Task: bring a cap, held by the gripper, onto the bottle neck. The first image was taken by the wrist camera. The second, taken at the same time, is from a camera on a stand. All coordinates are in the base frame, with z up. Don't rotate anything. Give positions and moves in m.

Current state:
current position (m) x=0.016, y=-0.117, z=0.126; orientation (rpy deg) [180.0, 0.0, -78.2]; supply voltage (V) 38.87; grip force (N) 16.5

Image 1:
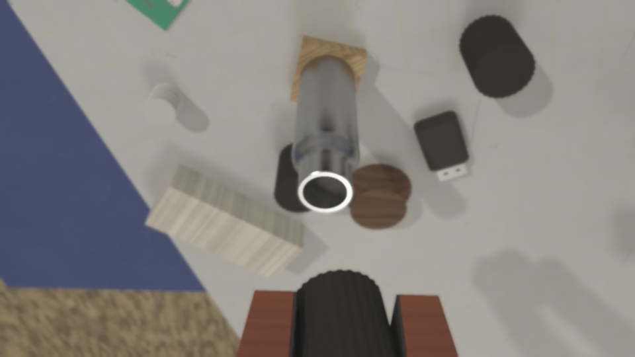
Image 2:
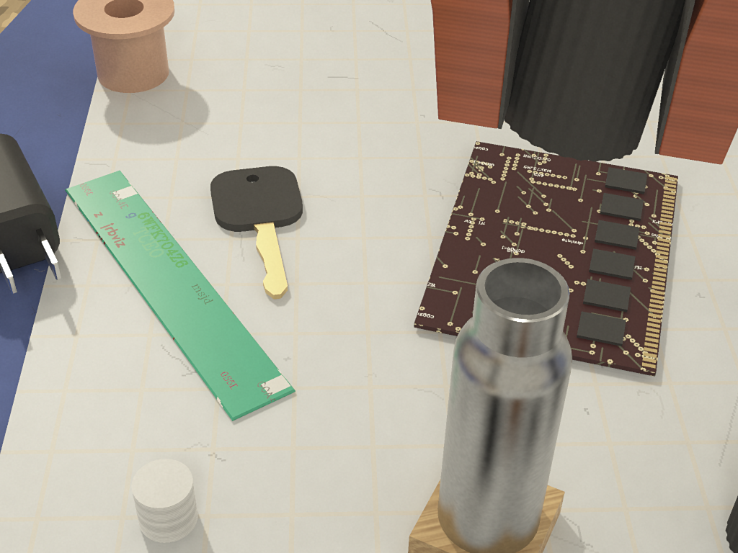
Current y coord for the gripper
-0.117
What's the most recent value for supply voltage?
38.87 V
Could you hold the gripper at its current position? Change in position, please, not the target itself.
x=0.000, y=0.000, z=0.000
